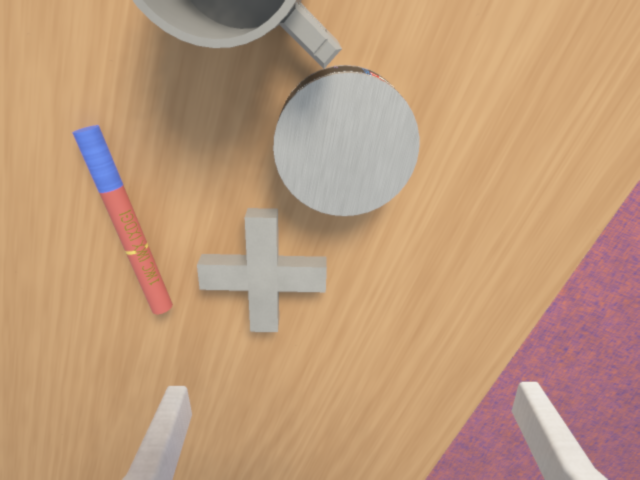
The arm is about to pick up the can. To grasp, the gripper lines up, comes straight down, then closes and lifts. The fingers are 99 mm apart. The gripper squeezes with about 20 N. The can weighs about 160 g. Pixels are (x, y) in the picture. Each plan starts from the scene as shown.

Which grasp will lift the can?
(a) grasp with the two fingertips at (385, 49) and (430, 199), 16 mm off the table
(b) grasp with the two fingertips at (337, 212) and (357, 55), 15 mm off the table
(b)
